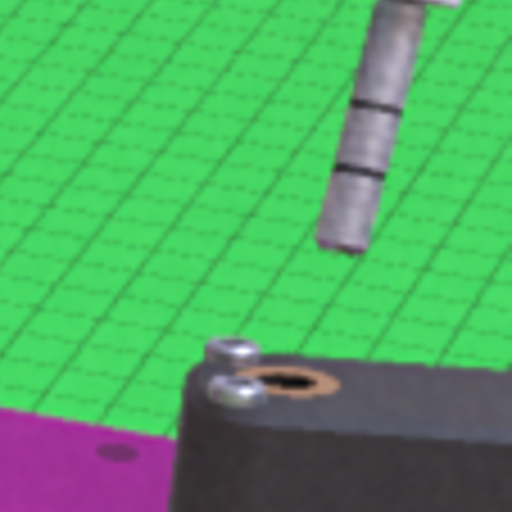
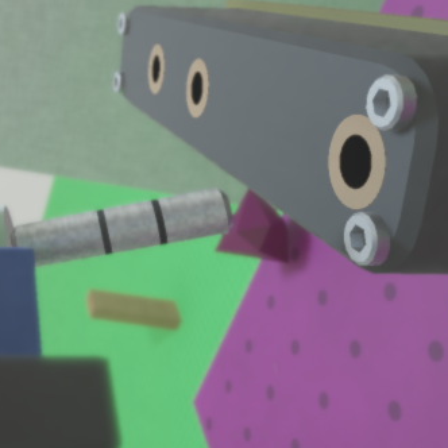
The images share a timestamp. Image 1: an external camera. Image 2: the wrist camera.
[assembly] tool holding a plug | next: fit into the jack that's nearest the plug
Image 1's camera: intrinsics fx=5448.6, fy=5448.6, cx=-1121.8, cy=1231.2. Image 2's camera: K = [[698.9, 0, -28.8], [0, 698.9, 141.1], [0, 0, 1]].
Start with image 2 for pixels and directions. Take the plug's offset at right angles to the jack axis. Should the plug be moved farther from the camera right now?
No
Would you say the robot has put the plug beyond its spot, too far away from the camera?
Yes
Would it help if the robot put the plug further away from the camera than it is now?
No
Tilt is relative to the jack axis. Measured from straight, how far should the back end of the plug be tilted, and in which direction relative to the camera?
12.4°, toward the camera
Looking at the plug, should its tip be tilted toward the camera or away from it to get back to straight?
away
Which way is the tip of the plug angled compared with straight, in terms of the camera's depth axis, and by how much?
Toward the camera, 12.4°
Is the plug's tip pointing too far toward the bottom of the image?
No
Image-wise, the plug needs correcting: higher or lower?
Higher
